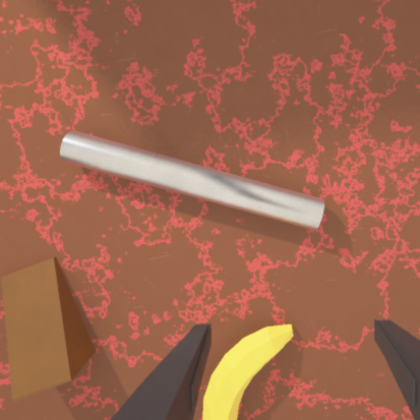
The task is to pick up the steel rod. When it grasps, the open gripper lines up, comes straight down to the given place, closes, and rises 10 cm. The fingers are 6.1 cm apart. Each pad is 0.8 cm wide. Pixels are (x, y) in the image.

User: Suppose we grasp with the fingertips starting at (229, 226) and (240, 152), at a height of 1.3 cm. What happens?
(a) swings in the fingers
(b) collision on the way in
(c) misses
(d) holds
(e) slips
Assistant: a
